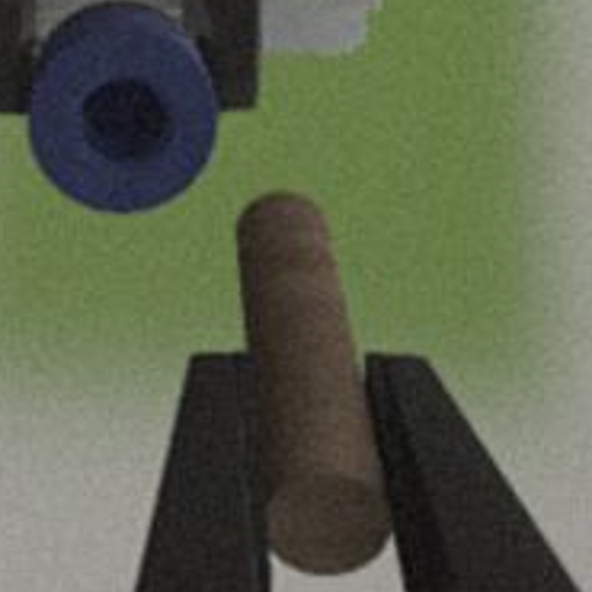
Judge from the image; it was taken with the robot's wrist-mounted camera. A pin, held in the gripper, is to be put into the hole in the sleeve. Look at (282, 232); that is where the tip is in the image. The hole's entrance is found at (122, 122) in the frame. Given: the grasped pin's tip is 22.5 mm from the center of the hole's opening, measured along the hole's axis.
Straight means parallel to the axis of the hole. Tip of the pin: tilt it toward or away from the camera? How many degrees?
Away, 11°
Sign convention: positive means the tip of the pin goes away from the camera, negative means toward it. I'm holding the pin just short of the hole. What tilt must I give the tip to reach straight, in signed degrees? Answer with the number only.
11
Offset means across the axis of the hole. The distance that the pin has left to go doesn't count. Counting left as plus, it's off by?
-17.2 mm
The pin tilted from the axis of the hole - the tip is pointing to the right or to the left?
Right
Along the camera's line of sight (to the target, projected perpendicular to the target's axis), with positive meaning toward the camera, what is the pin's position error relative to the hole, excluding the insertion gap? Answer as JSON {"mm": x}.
{"mm": -14.0}
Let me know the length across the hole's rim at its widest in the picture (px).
86 px
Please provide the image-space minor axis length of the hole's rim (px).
83 px
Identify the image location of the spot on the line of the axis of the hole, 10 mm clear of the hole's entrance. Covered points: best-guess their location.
(124, 140)
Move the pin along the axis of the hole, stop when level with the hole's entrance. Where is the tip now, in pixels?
(260, 180)
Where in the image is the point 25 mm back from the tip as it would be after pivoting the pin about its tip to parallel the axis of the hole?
(313, 307)
